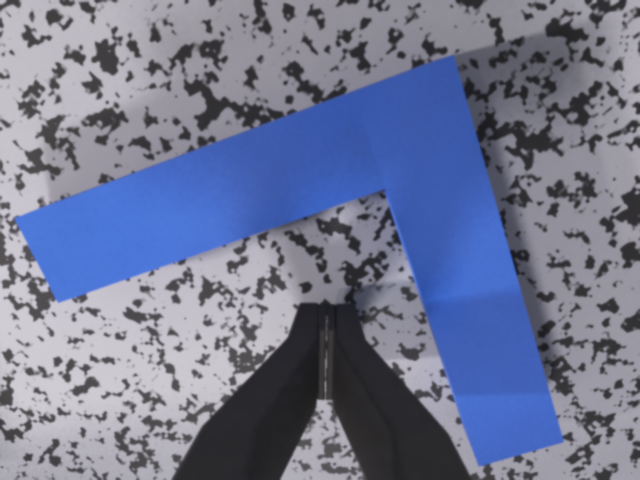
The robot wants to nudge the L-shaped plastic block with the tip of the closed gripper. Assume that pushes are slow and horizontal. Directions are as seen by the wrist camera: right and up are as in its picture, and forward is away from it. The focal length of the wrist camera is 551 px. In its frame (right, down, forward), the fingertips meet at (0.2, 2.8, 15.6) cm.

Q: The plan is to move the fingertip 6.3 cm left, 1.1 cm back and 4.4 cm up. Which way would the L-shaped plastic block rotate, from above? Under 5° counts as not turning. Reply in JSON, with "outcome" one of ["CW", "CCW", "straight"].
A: {"outcome": "CW"}

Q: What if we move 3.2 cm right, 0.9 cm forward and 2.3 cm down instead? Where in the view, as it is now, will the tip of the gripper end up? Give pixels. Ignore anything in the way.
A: (432, 408)
